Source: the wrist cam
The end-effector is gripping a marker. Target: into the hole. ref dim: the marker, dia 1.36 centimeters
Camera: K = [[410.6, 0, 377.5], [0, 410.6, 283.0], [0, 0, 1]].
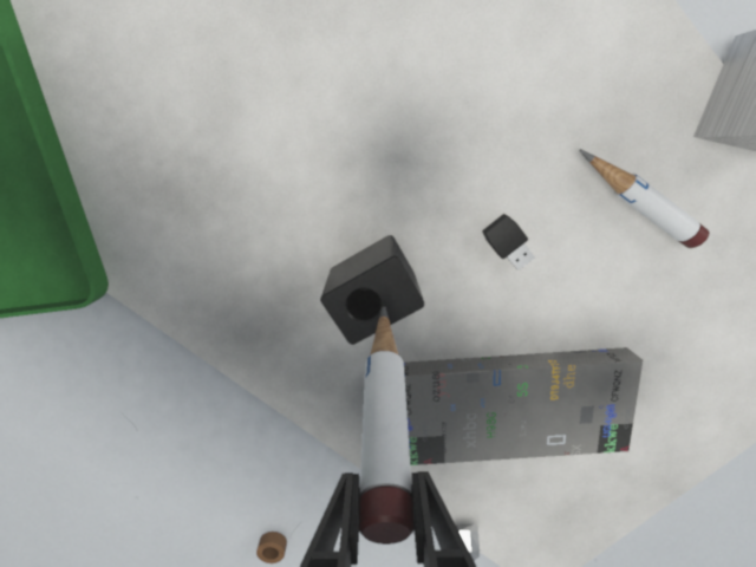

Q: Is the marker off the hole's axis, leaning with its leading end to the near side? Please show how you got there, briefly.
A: If it were straight, the marker would be seen about 22° from end-on
It's seen about 38° from end-on
Its back end leans 38 - 22 = 16° to the far side, so its leading end points to the near side
Answer: Yes

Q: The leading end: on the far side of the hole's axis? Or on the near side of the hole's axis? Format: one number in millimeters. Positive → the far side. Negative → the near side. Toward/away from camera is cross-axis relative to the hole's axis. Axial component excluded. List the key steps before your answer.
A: Leading end at (383, 308), hole at (363, 305)
Gap along the axis ≈ 23.1 mm
Pushed straight in, it lands at (382, 289)
Its miss has a component of 15.3 px to the near side
Scale that way ≈ 1.98 px/mm
Offset = 15.3 / 1.98 = 7.7 mm
Answer: -7.7

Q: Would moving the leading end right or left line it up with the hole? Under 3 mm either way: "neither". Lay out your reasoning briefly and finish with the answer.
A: Leading end at (383, 308), hole at (363, 305)
Gap along the axis ≈ 23.1 mm
Pushed straight in, it lands at (382, 289)
Its miss has a component of 18.8 px right
Scale that way ≈ 2.11 px/mm
Offset = 18.8 / 2.11 = 8.9 mm
Answer: Left
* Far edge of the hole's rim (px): (363, 320)
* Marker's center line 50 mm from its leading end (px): (384, 406)
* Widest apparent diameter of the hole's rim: 34 px
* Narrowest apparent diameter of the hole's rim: 32 px
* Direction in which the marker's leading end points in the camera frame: [0.00, -0.57, 0.82]
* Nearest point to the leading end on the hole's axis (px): (362, 325)
